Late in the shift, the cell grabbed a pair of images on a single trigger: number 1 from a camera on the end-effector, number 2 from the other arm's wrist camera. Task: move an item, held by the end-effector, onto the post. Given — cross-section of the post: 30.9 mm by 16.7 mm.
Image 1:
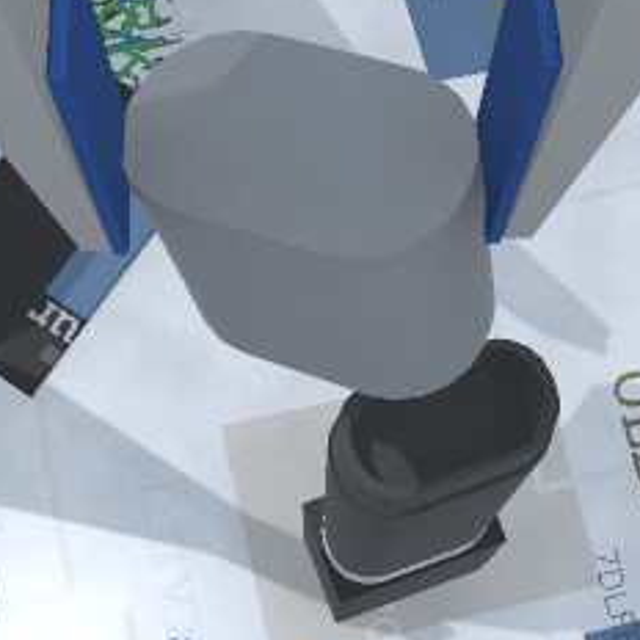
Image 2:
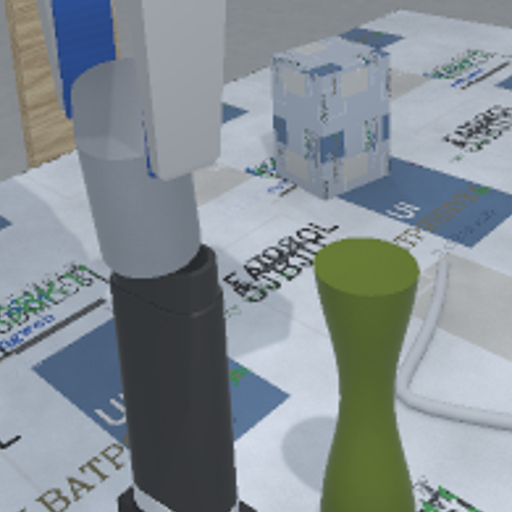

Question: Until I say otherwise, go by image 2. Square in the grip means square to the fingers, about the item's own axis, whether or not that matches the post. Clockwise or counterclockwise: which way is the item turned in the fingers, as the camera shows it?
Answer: clockwise

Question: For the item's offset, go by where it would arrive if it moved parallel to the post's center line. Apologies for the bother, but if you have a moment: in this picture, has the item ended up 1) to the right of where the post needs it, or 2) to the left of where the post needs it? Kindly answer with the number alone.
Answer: 2

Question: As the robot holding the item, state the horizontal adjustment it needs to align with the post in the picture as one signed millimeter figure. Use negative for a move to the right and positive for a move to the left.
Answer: -2.9 mm

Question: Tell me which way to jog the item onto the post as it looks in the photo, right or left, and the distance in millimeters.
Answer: Right, 2.9 millimeters

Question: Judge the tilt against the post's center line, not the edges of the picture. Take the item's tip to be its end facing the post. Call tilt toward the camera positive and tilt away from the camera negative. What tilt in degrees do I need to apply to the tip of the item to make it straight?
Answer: +13°

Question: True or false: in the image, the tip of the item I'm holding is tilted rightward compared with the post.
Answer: True

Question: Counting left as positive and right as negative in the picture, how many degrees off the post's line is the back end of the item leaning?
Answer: 4°

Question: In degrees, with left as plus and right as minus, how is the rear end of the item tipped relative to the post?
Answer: +4°

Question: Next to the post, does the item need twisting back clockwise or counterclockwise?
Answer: counterclockwise

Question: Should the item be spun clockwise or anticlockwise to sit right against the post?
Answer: anticlockwise

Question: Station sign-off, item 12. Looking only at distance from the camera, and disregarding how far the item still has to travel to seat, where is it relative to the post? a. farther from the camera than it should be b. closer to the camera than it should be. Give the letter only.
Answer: b

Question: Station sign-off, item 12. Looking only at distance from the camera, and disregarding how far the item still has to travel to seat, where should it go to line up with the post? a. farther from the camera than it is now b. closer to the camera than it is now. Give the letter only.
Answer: a

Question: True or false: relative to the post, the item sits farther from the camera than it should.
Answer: False
